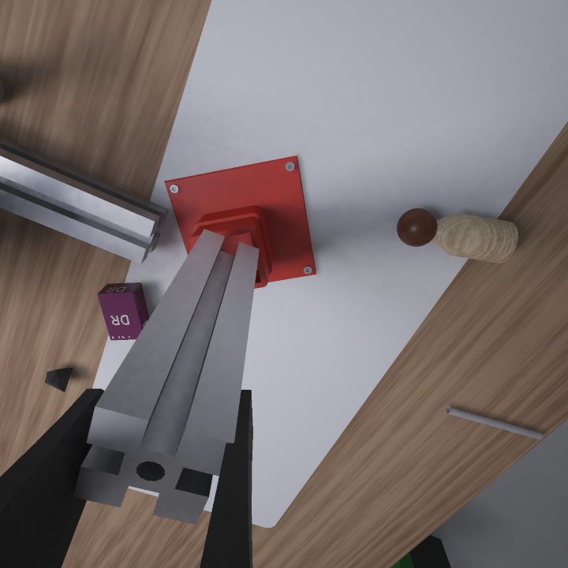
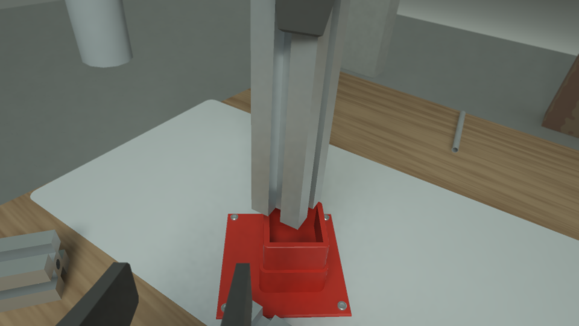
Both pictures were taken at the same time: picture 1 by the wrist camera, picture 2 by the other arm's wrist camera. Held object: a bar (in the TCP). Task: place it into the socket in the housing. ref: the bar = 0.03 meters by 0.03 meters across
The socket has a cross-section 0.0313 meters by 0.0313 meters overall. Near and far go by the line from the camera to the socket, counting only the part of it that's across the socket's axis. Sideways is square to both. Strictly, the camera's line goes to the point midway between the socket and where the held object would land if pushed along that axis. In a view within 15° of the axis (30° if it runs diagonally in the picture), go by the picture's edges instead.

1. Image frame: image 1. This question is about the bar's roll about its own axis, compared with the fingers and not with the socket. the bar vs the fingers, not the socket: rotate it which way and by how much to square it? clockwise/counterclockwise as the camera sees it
counterclockwise, 21°
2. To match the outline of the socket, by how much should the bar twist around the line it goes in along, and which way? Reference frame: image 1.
Anticlockwise, 32°.
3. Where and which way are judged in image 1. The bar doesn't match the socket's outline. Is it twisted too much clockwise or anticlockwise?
clockwise
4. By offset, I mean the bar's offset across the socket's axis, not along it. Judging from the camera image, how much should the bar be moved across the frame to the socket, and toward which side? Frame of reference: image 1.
2.8 mm toward the right
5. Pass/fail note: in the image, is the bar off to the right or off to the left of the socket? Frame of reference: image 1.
Off to the left
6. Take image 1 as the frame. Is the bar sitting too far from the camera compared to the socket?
No
